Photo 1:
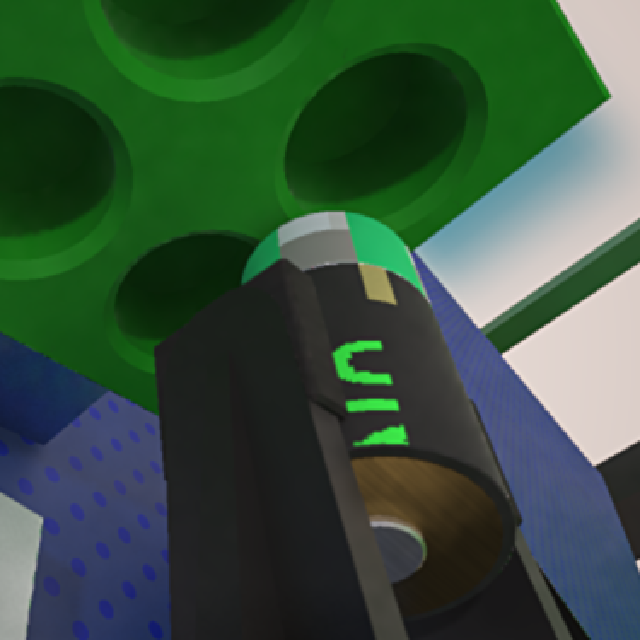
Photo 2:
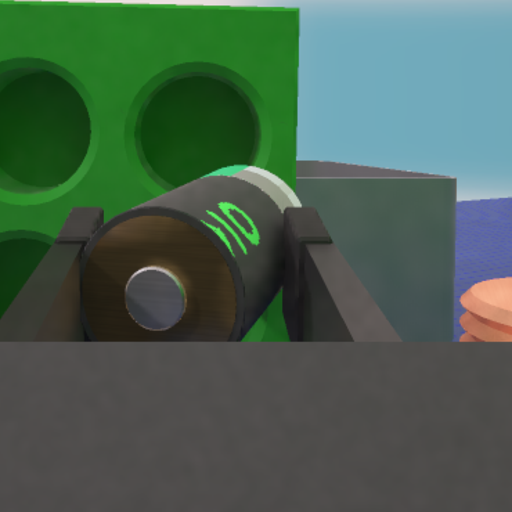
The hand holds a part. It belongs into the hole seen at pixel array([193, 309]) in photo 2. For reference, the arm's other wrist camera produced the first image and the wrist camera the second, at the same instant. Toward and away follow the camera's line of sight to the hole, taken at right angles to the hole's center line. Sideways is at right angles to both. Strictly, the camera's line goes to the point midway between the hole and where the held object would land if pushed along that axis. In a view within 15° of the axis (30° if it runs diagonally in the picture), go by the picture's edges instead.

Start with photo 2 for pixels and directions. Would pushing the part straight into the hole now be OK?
Not yet. Swing the part's tail end 18 deg right and 4 deg up in the image, pivoting on its tip. Move the part 10 mm left and 17 mm down in the image. Then push it straight in.
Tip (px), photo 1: (326, 289)
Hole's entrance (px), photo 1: (198, 309)
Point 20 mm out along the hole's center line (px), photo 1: (228, 401)
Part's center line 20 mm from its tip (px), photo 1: (341, 366)
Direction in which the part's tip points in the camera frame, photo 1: [0.11, -0.57, 0.81]
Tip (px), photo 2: (243, 230)
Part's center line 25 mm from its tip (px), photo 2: (207, 258)
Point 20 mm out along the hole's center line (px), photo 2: (193, 334)
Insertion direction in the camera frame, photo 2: [0.00, 0.02, 1.00]
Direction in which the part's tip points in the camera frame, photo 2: [0.30, -0.04, 0.95]
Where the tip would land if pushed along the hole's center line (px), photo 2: (242, 226)
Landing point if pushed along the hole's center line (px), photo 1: (316, 270)
